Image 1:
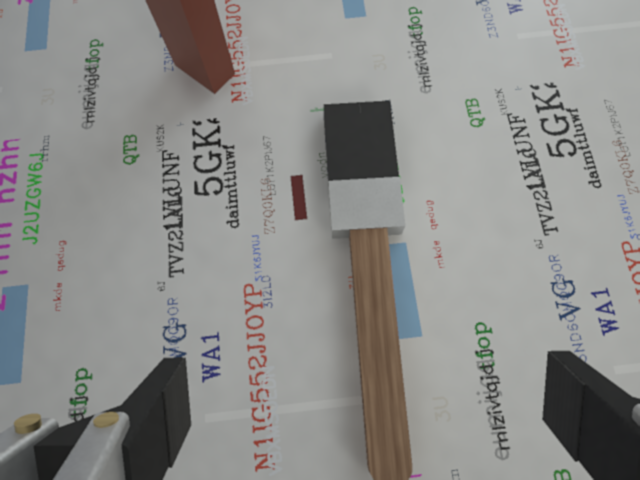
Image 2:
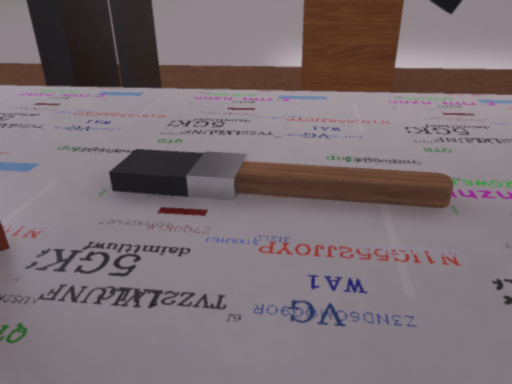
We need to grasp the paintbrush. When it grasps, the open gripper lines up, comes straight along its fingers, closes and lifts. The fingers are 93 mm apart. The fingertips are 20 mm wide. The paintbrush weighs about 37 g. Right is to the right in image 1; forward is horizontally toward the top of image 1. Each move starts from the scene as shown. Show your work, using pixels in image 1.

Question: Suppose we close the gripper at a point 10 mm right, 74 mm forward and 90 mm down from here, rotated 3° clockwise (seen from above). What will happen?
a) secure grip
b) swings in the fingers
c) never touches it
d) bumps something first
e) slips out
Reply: Open fingertips: (273, 230) and (465, 234)
Their height above the table: 11 mm
Way in: clear.
The fingers overlap it by 7 mm from their tips.
Width at the pads: 35 mm
Once gripped, the pads press on it about 10° from head-on.
Weight: about 37 g
Center of mass: (368, 245)
The pads can hold that.
Answer: a

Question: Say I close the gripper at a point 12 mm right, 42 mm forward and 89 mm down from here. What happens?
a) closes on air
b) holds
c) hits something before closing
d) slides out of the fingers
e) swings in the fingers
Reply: Open fingertips: (274, 299) and (476, 295)
Their height above the table: 12 mm
Way in: clear.
The fingers overlap it by 6 mm from their tips.
Width at the pads: 17 mm
Once gripped, the pads press on it head-on.
Weight: about 37 g
Center of mass: (368, 245)
The pads can hold that.
Answer: b

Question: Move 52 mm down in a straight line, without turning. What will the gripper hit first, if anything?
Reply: Path of the gripper's tip: (366, 388) to (355, 392)
Height above the table: 101 mm to 50 mm
Nothing is in the way.
Answer: Nothing

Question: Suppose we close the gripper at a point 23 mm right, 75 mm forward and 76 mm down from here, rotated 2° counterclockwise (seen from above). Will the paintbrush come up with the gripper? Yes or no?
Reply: Open fingertips: (297, 227) and (500, 215)
Their height above the table: 25 mm
Way in: clear.
Between the pads: nothing. They close 9 mm short of it.
Answer: No

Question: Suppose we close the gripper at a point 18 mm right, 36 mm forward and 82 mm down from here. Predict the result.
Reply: Open fingertips: (286, 310) and (496, 306)
Their height above the table: 19 mm
Way in: clear.
Between the pads: nothing. They close 3 mm short of it.
Answer: The fingers miss it, and close on air.
